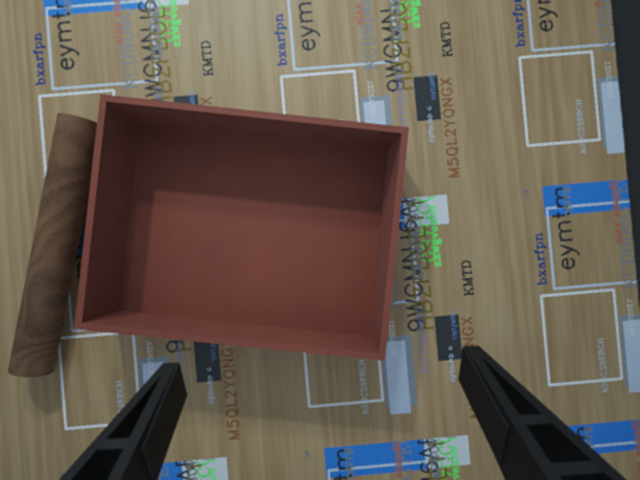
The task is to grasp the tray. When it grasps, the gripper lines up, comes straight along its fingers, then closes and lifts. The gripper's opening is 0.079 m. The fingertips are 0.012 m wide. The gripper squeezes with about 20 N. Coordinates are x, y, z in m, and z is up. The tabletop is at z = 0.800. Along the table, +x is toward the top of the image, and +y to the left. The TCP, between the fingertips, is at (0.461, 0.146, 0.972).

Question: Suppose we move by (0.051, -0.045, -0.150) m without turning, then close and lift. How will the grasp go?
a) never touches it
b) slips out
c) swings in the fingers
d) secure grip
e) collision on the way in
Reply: d
